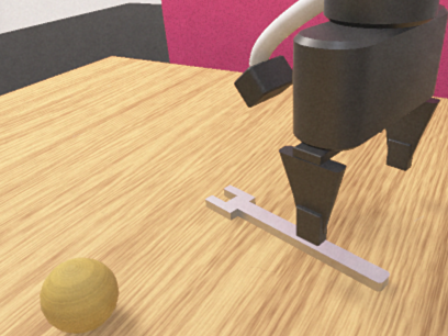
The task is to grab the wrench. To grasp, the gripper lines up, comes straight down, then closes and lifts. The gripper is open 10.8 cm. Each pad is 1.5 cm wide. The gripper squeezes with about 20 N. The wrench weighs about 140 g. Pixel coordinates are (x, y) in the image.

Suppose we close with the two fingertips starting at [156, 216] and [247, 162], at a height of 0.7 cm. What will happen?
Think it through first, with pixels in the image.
Way in: clear.
Between the pads: nothing. They close 0.6 cm to the side of it.
Answer: The fingers miss it, and close on air.
